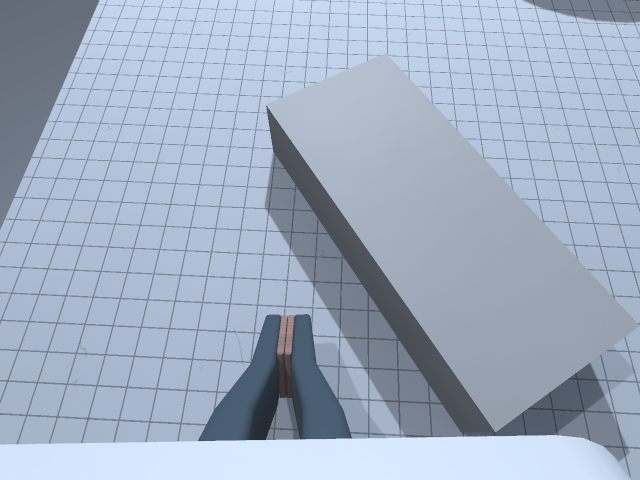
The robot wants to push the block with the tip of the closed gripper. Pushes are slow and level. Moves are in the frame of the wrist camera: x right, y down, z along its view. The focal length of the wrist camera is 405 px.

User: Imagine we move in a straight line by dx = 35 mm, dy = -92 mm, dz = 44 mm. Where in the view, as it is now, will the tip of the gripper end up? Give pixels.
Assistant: [370, 119]

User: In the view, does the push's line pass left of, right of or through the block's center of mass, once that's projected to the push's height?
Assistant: Left of it

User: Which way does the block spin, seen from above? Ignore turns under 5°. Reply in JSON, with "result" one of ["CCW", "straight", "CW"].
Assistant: {"result": "CW"}
